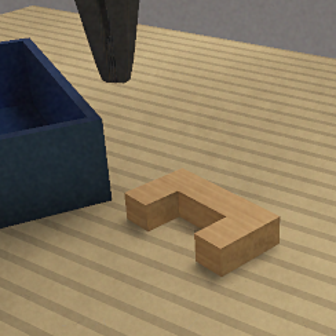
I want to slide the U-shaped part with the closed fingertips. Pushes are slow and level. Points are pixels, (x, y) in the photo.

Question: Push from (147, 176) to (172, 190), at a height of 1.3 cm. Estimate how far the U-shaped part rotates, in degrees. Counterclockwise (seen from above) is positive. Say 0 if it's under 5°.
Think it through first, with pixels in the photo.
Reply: In the photo, it goes mostly right.
The center of mass is at (205, 215). Projected to the push's height, it's at (204, 210).
The push's line passes through the center of mass.
Pushing right, through the center of mass, slides it with almost no turn.
Answer: 0
